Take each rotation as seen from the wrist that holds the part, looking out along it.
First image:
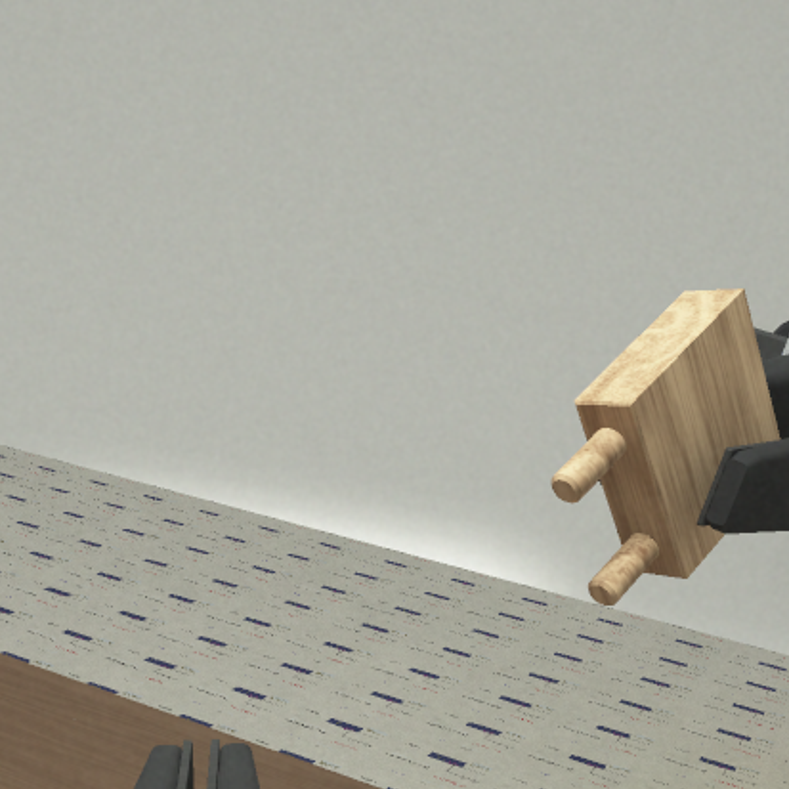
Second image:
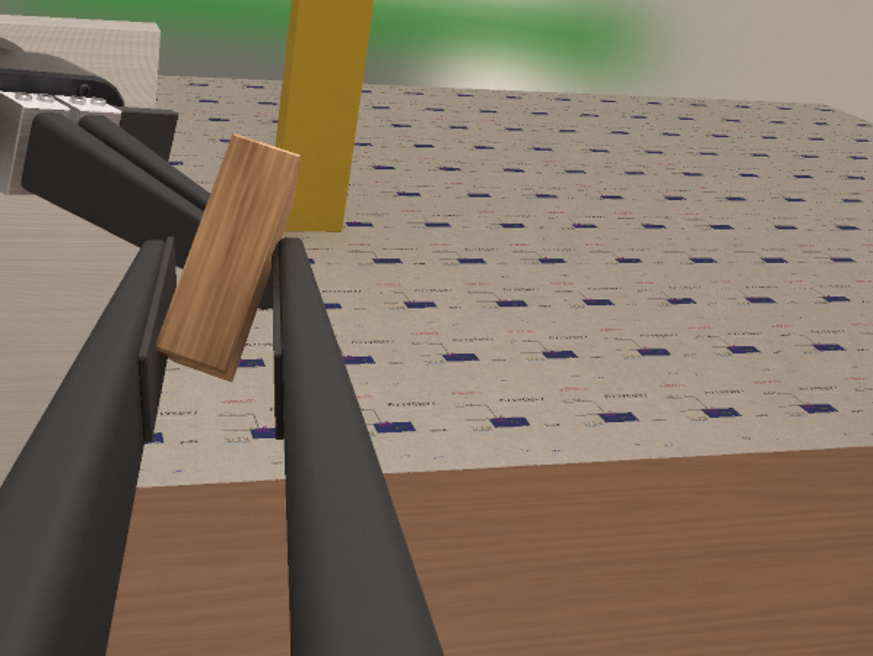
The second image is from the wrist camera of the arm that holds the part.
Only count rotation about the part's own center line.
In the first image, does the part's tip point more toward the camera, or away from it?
toward
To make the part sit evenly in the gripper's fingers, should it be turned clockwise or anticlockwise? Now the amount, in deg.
20.0° anticlockwise
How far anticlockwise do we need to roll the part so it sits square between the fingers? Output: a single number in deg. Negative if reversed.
+20.0
